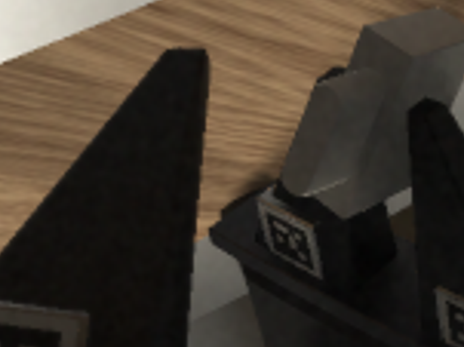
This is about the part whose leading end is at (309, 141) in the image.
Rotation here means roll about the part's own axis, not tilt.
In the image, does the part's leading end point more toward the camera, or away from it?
Toward
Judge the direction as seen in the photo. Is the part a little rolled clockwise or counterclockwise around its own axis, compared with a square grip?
Clockwise
